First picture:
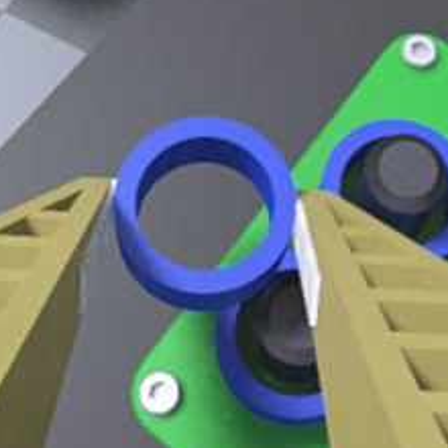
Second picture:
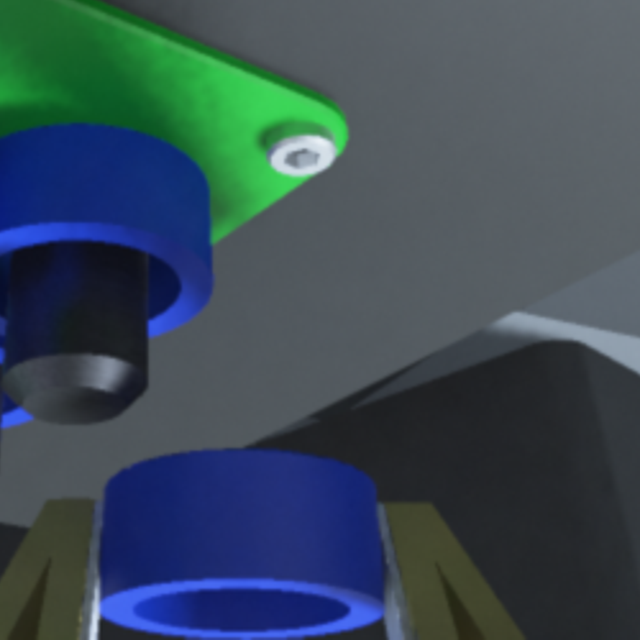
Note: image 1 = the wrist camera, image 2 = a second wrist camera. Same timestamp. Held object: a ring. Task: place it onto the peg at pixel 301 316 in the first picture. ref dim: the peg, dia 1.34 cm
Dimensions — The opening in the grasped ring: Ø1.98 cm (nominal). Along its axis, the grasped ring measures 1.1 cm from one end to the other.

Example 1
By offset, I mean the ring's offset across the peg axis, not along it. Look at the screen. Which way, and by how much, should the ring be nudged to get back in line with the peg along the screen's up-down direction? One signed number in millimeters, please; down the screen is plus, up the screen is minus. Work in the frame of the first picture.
+12.5 mm
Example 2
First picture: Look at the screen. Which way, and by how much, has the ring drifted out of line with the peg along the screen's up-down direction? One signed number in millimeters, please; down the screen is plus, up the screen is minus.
-12.5 mm
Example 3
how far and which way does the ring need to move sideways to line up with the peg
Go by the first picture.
14.8 mm right
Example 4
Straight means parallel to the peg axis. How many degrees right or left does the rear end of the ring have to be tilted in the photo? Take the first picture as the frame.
2° left.
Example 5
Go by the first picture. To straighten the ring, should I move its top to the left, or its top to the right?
Top to the left
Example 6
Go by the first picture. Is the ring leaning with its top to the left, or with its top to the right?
Top to the right
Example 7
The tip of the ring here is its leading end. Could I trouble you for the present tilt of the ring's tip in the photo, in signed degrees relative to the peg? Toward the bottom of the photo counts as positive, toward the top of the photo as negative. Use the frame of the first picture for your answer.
+2°
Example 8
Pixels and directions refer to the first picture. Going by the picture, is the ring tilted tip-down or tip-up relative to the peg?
tip-down
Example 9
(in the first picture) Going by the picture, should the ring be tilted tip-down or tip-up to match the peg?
tip-up
